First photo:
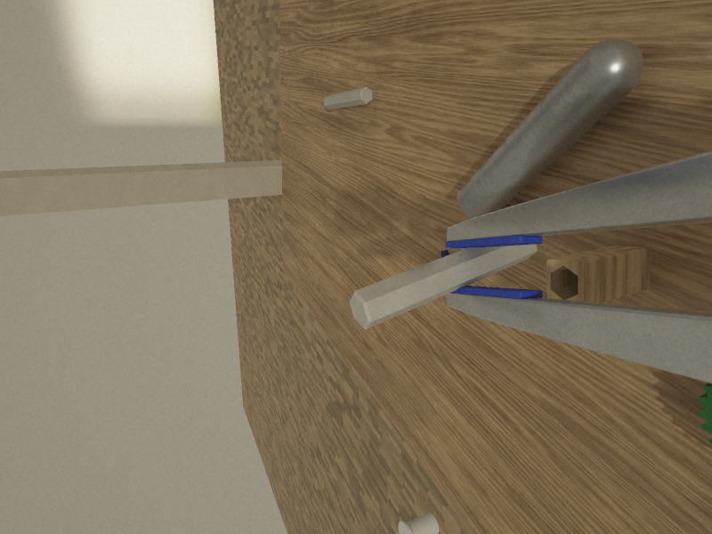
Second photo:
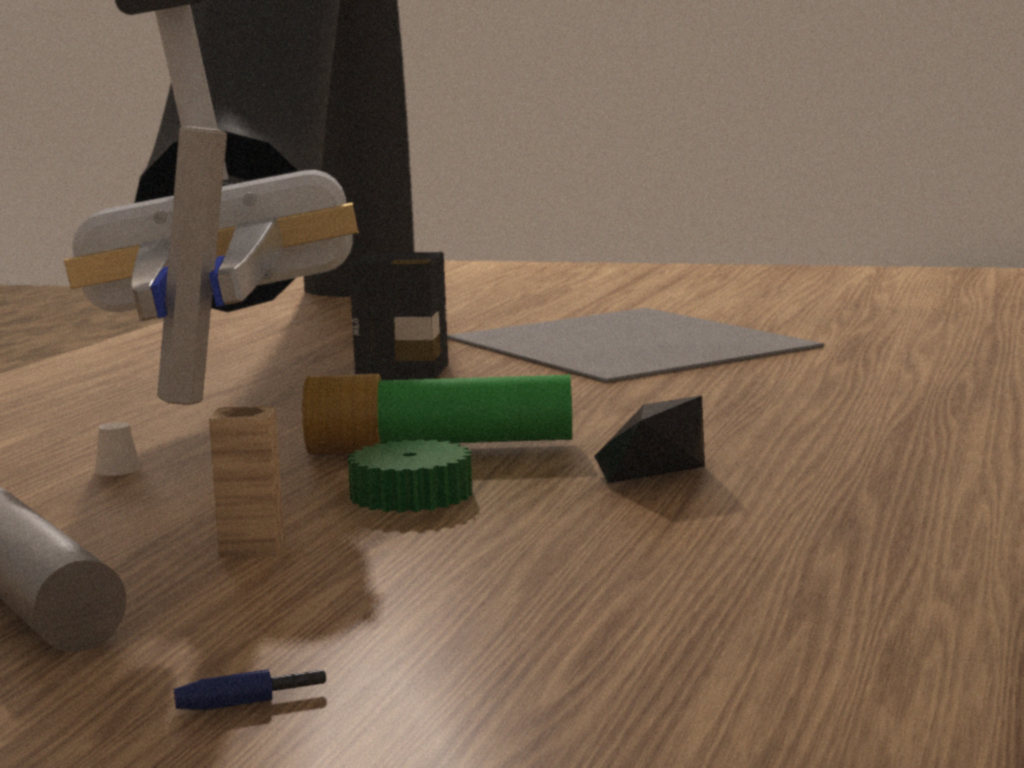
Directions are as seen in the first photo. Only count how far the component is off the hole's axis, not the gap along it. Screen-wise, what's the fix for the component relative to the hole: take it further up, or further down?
Take it further down on the screen.

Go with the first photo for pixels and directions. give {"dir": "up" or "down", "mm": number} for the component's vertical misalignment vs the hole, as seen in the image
{"dir": "up", "mm": 20}

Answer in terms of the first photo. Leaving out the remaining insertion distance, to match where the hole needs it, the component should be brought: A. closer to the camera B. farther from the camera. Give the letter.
A

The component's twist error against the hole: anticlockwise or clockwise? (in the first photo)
The twist error is anticlockwise.

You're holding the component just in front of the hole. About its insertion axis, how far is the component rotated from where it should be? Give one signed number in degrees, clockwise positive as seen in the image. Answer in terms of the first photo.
-6°

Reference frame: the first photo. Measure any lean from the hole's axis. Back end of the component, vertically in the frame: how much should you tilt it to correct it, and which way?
9°, up

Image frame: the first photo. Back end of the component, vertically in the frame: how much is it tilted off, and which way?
9°, down
